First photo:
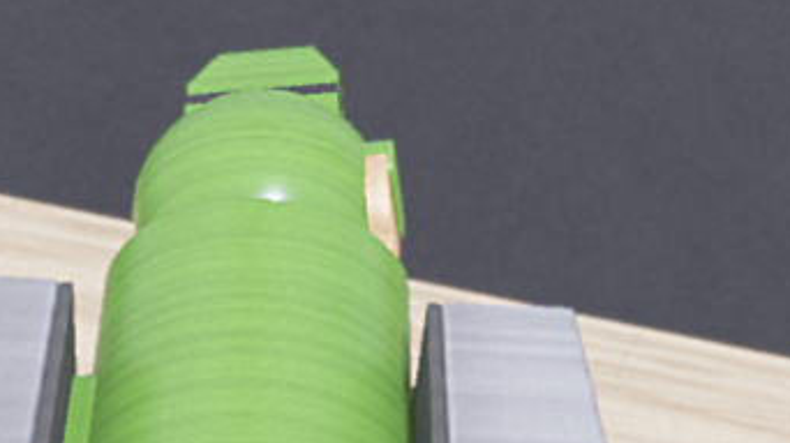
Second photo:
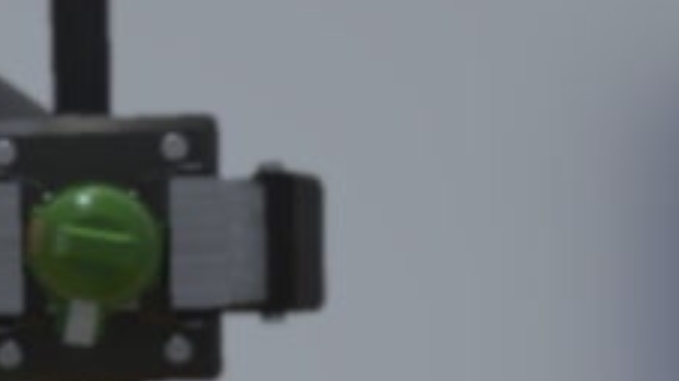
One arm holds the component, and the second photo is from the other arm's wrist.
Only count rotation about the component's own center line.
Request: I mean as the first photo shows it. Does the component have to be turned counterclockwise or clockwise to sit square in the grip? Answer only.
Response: clockwise
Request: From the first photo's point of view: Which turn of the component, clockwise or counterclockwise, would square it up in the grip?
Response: clockwise
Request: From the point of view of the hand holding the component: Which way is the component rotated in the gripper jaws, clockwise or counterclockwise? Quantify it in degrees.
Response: counterclockwise, 11°
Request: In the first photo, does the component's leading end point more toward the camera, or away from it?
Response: away
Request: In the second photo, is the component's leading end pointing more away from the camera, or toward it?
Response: toward
